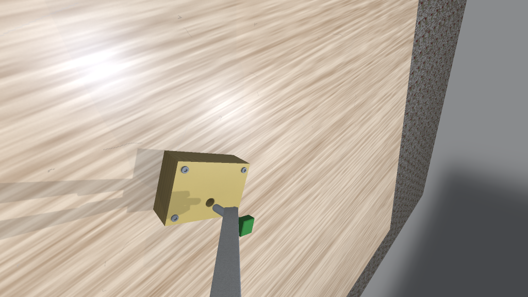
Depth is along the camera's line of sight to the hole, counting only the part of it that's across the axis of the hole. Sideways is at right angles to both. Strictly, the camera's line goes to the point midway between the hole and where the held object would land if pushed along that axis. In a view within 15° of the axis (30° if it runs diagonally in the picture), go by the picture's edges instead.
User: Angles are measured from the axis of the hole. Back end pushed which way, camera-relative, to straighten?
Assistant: Toward the camera.
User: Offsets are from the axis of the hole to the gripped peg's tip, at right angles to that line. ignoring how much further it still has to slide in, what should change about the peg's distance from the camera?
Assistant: make it farther
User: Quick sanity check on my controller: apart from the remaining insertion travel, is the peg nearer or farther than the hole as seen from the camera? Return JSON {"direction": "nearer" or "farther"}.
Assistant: {"direction": "nearer"}
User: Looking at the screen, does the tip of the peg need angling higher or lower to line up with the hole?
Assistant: Higher
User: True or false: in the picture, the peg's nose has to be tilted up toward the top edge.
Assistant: True
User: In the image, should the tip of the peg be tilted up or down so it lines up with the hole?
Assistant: up
